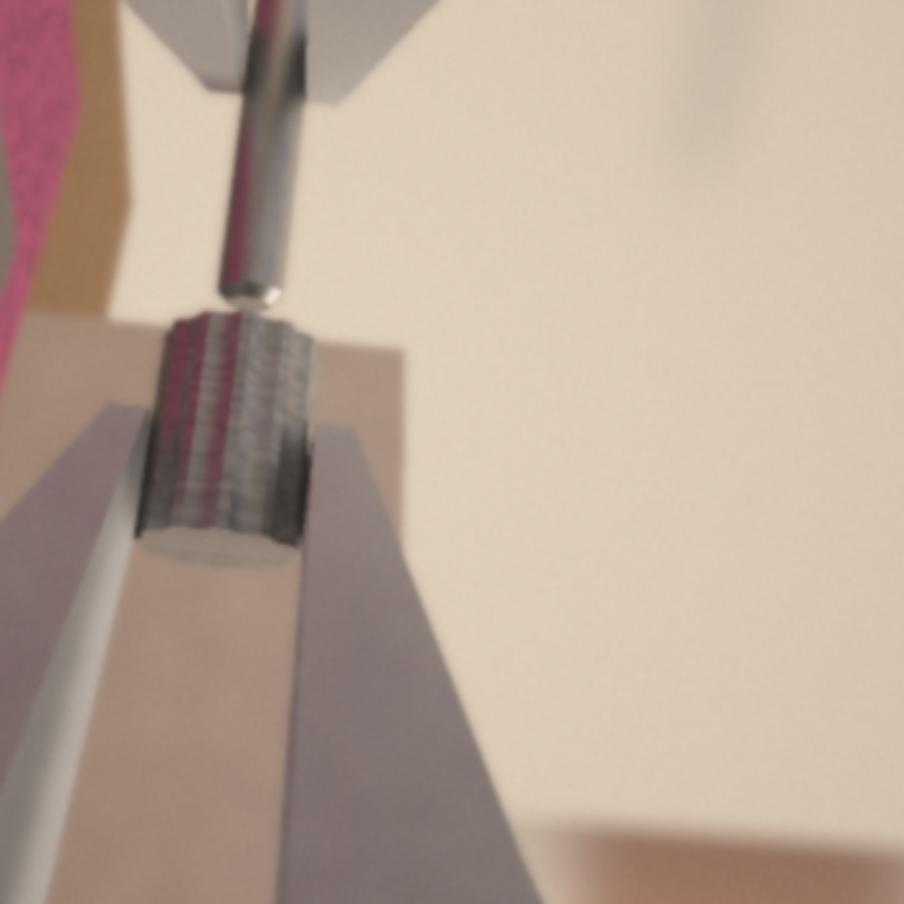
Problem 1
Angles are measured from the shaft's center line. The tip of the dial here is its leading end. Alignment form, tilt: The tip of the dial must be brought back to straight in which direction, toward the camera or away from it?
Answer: The tip must be brought back 6° toward the camera.
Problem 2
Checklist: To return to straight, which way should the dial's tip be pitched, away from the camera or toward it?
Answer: The tip should be pitched 6° toward the camera.
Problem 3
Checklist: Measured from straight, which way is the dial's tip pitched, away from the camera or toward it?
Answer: The tip is pitched 6° away from the camera.
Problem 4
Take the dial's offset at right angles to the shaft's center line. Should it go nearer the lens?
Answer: No
